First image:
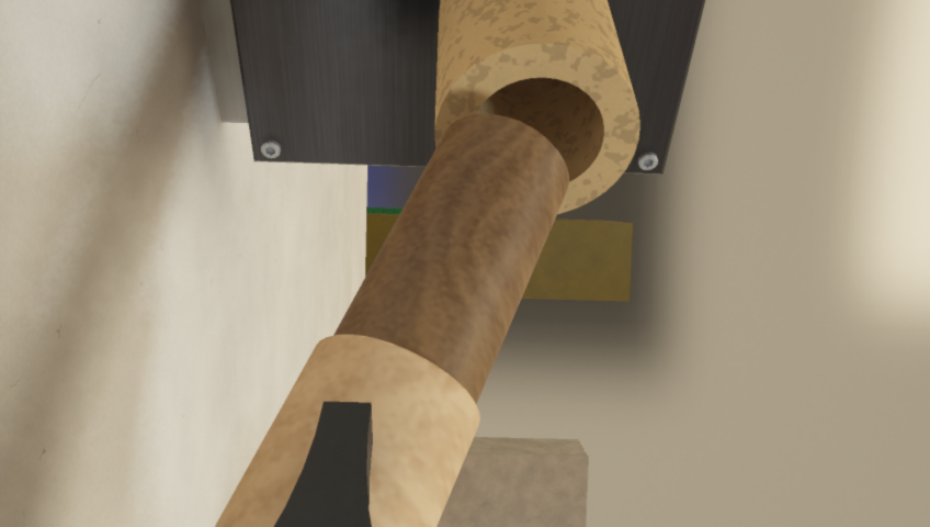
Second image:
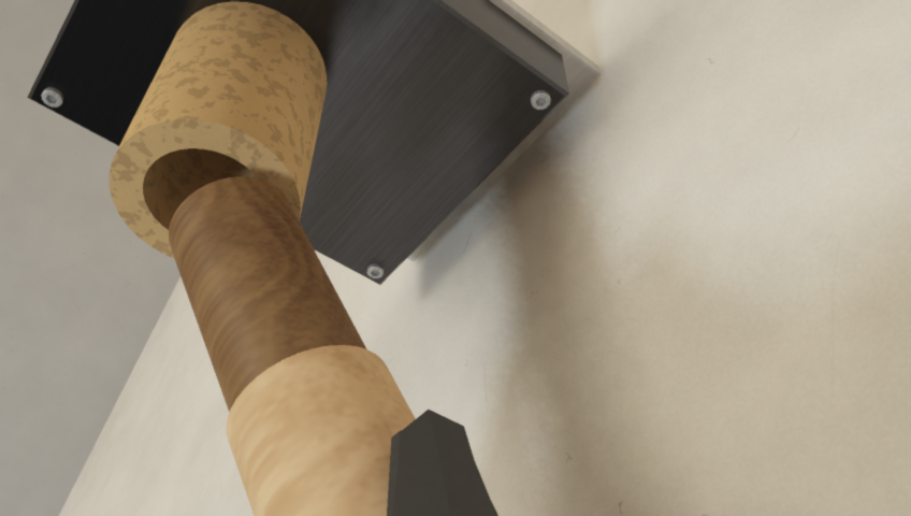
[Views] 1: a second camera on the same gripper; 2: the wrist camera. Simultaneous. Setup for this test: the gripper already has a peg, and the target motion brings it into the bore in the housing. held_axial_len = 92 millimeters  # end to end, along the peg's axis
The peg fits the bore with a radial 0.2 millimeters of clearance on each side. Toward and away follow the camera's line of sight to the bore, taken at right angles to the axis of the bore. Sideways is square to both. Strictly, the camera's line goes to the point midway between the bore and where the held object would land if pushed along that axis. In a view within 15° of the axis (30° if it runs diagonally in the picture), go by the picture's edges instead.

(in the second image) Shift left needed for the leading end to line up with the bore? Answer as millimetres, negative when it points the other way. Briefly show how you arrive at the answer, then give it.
Leading end at (229, 222), bore at (206, 199)
Gap along the axis ≈ 4.9 mm
Pushed straight in, it lands at (233, 207)
Its miss has a component of 28.9 px right
Scale that way ≈ 4.88 px/mm
Offset = 28.9 / 4.88 = 5.9 mm
=> 5.9

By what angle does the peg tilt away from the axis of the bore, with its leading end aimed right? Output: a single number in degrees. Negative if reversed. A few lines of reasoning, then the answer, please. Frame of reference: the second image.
Leading end at (229, 222)
50 mm back along its center line: (307, 397)
If it were straight, that would be at (171, 414)
The difference has a component of 123.5 px right
At about 6.02 px/mm, that's 123.5 / 6.02 = 20.5 mm
Its rear end leans asin(20.5 / 50) = 24° that way, so its leading end points left
=> -24
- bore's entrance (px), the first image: (536, 137)
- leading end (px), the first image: (508, 157)
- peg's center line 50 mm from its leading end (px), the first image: (401, 375)
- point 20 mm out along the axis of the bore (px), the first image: (544, 200)
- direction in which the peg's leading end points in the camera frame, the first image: [0.37, -0.77, 0.51]
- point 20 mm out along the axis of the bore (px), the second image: (184, 263)
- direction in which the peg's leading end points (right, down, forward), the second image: [-0.43, -0.63, 0.64]
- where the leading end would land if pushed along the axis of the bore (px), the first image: (507, 143)

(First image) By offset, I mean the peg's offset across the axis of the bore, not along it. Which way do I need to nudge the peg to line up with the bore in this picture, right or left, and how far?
Right, 5.9 mm

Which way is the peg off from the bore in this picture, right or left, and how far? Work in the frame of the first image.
Left, 5.9 mm
